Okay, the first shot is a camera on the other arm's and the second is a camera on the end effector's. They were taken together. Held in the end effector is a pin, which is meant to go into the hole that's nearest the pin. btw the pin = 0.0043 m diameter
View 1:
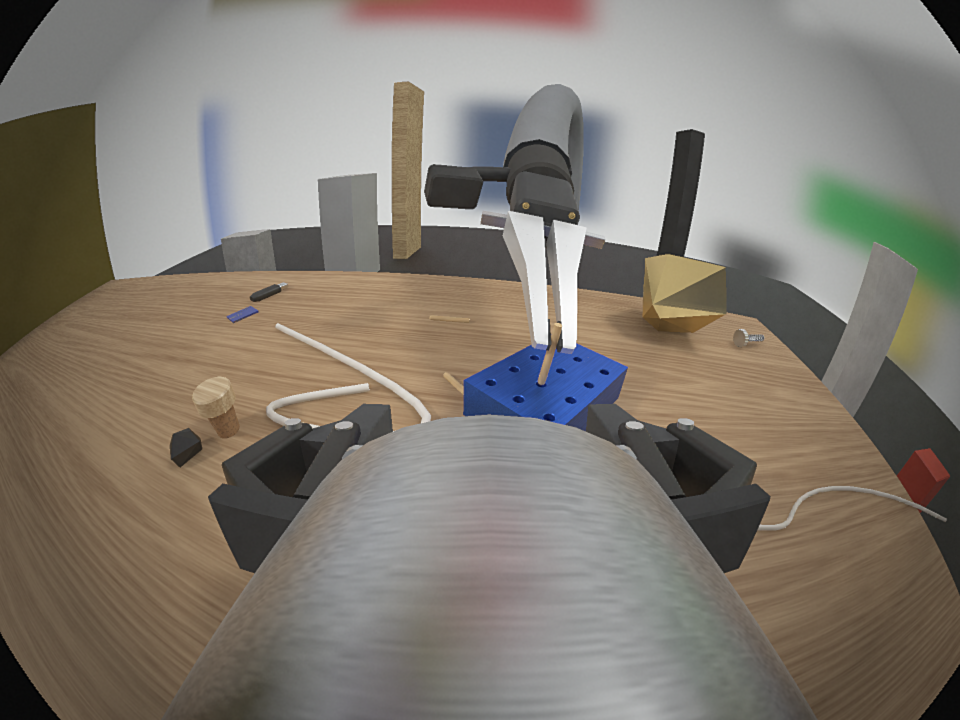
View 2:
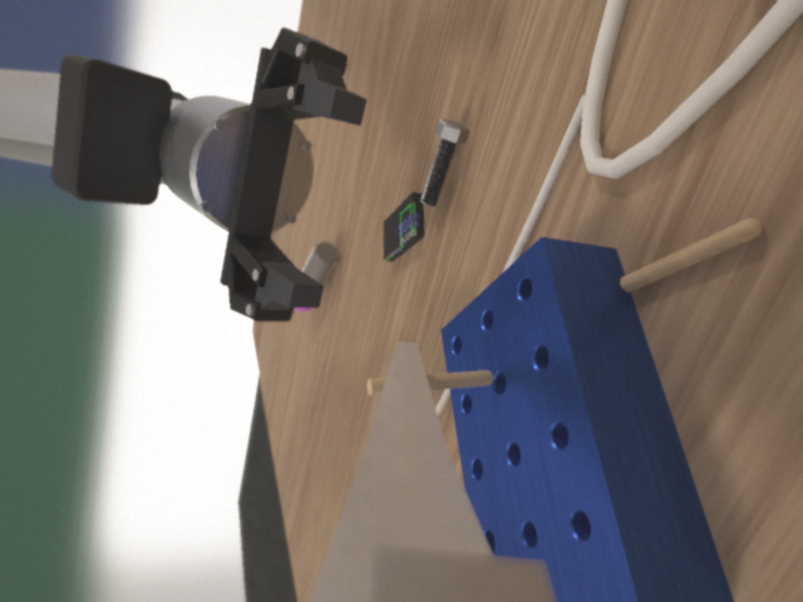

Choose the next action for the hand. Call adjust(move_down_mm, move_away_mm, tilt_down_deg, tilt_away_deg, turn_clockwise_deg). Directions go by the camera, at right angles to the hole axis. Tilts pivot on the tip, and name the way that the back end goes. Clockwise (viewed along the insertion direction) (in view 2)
adjust(1.6, -1.5, -6, -3, 0)
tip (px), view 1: [540, 384]
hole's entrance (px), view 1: [541, 383]
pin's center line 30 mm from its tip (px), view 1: [555, 336]
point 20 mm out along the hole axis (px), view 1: [546, 352]
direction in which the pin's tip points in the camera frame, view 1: [-0.17, 0.84, 0.52]
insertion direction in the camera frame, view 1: [-0.06, 0.85, 0.52]
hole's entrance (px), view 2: [499, 383]
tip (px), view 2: [492, 377]
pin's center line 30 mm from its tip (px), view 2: [392, 385]
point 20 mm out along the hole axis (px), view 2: [435, 381]
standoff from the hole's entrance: 1.3 mm
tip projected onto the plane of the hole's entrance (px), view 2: [496, 377]
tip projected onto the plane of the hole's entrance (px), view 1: [540, 385]

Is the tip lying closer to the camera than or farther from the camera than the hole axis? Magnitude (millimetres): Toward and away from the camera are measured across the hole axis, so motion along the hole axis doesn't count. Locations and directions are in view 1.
closer, 2.2 mm
